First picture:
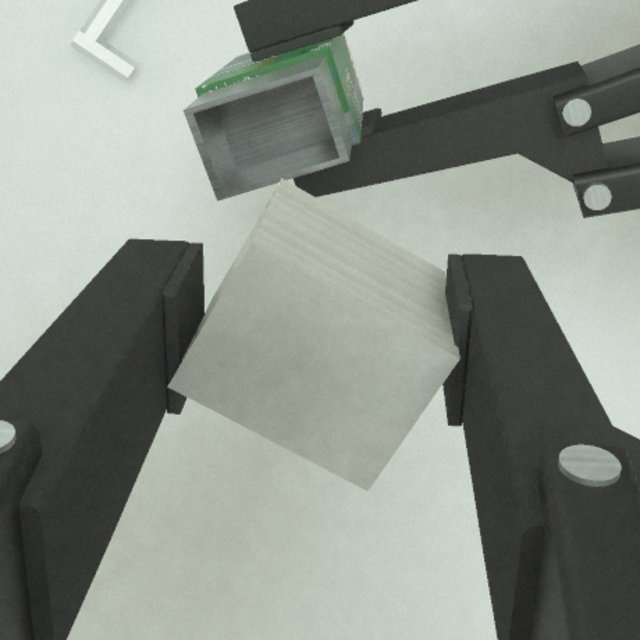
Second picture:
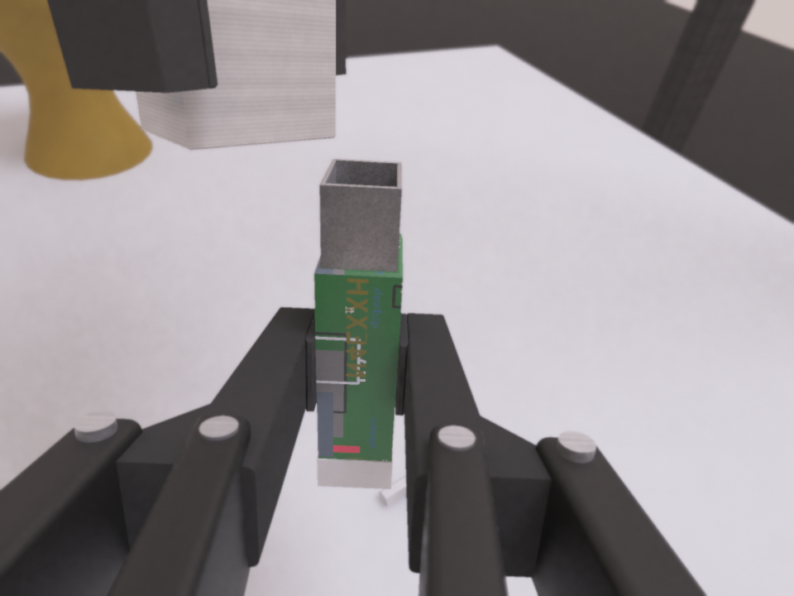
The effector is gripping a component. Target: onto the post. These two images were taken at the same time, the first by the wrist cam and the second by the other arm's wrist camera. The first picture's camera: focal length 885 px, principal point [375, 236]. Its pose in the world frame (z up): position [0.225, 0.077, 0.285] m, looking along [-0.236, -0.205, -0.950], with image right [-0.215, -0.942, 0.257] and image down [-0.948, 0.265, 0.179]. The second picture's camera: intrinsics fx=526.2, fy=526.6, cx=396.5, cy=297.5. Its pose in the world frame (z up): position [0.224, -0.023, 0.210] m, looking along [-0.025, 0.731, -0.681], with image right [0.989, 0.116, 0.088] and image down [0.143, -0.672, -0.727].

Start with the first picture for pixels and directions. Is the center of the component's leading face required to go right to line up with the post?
No

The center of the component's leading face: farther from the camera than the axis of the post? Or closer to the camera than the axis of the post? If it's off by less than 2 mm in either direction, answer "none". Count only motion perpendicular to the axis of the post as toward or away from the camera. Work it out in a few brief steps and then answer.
The first picture: leading end at [328, 282], post at [267, 135]
The second picture: leading end at [240, 134], post at [364, 172]
Let g be the gap along the axis, d the offset away from the first picture's camera, and s the offset to the right in the first picture
s ≈ 14.1 mm
In the first picture it looks 13.4 mm out along the axis: 0.23 g + 0.94 d - 0.24 s = 13.4
In the second picture it looks 5.6 mm out along the axis: 0.97 g + 0.14 d - 0.19 s = 5.6
Solving: g = 6.2 mm, d = 16.3 mm
Final answer: Farther

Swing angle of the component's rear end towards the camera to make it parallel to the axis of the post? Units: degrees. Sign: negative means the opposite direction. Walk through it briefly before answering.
If it were straight, the component would be seen about 21° from end-on
It's seen about 21° from end-on
Its rear end leans 21 - 21 = 0°
Final answer: 0

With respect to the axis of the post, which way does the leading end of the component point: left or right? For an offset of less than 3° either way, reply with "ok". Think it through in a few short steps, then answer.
Leading end at [328, 282]
20 mm back along its center line: [317, 343]
If it were straight, that would be at [320, 342]
The difference has a component of 2.5 px left
At about 8.38 px/mm, that's 2.5 / 8.38 = 0.3 mm
Its rear end leans asin(0.3 / 20) = 1° that way, so its leading end points right
Final answer: ok

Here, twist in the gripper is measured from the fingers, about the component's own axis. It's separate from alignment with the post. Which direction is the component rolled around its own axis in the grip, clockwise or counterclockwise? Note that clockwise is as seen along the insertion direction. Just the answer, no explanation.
Clockwise

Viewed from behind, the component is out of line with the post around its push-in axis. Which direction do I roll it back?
Counterclockwise

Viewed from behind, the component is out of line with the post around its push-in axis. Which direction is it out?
Clockwise
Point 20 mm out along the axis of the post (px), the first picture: [247, 169]
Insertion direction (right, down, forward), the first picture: [0.00, -0.31, 0.95]
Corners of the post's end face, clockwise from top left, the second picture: [332, 158], [401, 162], [402, 189], [319, 184]
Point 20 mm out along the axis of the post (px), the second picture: [367, 51]
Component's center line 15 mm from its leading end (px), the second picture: [232, 37]
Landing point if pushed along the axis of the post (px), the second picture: [243, 169]
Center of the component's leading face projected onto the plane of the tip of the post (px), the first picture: [330, 268]
